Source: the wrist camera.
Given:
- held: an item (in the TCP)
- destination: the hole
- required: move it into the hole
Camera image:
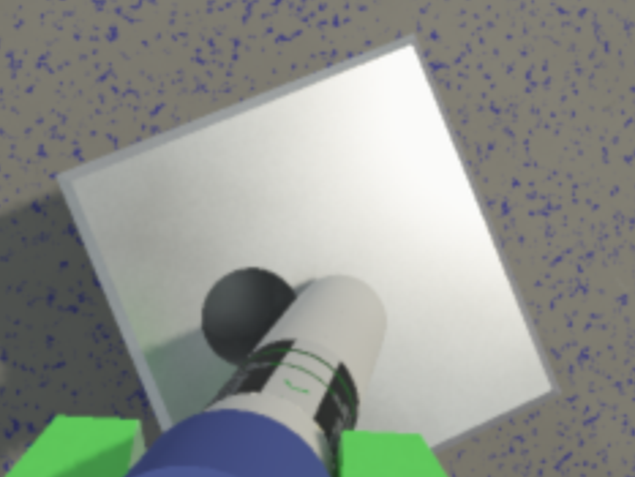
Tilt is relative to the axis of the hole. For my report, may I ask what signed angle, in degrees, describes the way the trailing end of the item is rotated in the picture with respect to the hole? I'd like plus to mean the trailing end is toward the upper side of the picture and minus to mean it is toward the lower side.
-7°
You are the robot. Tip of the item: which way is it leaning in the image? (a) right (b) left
a
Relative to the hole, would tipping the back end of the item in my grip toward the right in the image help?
Yes
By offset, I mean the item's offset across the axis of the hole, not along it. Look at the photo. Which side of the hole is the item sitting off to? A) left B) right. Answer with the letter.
B
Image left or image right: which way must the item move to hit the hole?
Image left
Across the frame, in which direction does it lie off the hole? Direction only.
right
